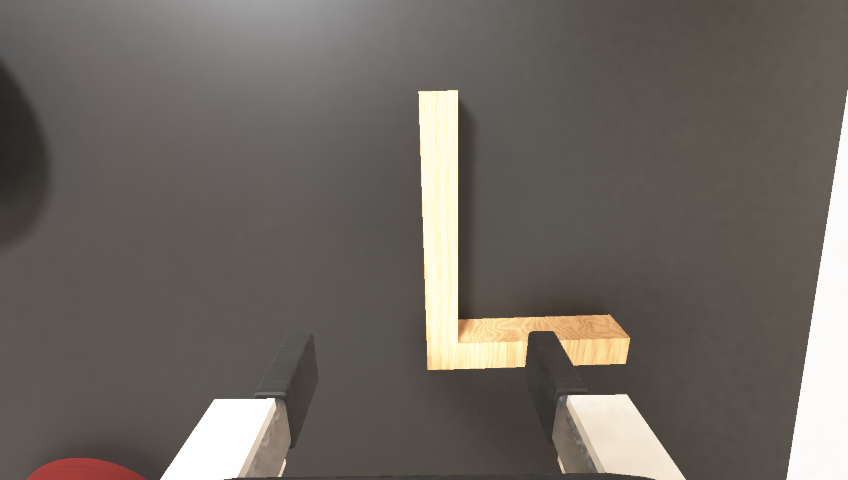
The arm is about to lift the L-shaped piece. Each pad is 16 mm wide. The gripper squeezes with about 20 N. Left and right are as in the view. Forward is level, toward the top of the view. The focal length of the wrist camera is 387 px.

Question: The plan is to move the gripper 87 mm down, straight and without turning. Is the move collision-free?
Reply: Yes.

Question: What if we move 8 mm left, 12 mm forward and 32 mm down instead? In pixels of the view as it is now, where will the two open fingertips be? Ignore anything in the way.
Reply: (312, 280) and (485, 278)

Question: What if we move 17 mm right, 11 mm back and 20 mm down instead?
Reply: (377, 349) and (554, 347)

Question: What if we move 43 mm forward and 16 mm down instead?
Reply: (315, 213) and (525, 212)
